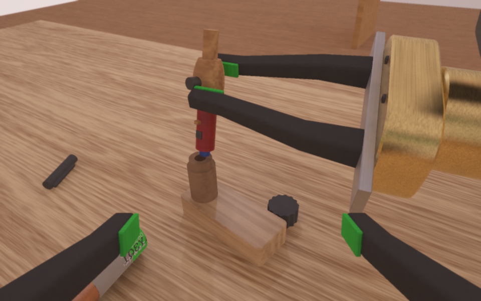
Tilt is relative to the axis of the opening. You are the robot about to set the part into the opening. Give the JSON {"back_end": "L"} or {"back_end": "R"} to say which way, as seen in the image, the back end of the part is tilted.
{"back_end": "R"}

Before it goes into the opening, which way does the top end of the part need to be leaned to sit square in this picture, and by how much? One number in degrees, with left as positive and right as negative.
8°

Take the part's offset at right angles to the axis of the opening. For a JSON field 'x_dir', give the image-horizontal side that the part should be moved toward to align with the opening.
left

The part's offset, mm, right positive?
3.4 mm

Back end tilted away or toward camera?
away
